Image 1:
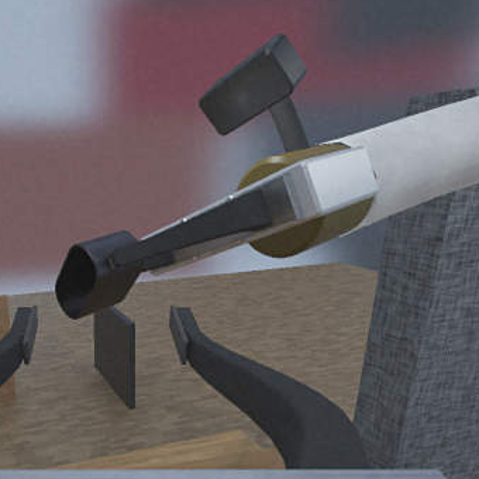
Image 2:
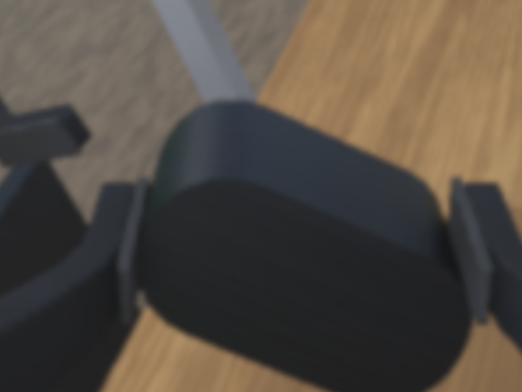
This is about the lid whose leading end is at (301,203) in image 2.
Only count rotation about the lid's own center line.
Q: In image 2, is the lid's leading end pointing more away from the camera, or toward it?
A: Away

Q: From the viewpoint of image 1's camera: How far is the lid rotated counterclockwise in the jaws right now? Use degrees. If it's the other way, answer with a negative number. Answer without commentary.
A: 26

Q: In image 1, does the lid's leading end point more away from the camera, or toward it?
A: Toward
